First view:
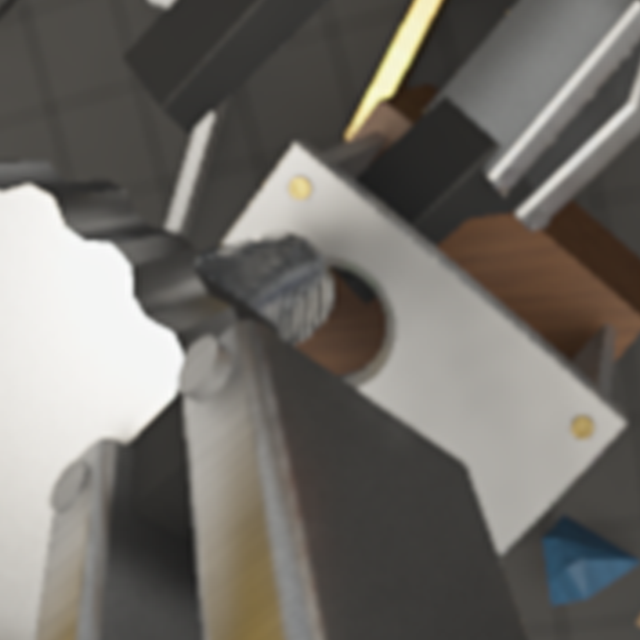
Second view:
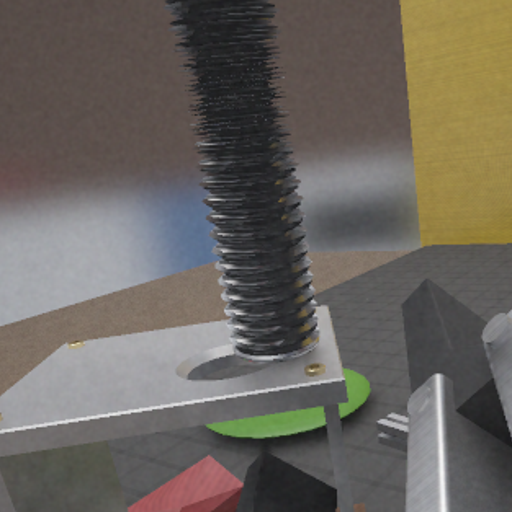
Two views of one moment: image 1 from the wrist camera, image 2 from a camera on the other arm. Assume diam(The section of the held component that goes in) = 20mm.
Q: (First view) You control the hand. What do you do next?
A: Tilt the held component's tail end 2° to the left and 6° toward the bottom of the picture, pivoting on its leading end. Shift the held component 8.4 mm to the right and 6.4 mm toward the bottom of the picture. Then guide it straight in.
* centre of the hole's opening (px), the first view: (327, 325)
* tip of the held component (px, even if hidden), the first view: (280, 287)
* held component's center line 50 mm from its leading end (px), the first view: (184, 332)
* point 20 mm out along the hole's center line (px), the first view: (295, 356)
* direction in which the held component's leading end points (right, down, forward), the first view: [0.40, -0.11, 0.91]
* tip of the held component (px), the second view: (277, 345)
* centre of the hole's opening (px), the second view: (231, 359)
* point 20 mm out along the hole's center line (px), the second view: (213, 271)
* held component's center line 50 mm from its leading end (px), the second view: (237, 100)
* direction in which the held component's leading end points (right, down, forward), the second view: [0.09, 0.90, 0.43]
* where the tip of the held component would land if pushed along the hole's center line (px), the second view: (278, 353)
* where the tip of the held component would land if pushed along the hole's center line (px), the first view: (283, 285)
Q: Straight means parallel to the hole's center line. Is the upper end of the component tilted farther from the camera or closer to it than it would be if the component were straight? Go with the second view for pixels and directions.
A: closer
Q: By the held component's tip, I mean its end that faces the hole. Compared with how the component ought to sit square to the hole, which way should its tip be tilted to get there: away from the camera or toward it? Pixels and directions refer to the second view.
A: Toward it
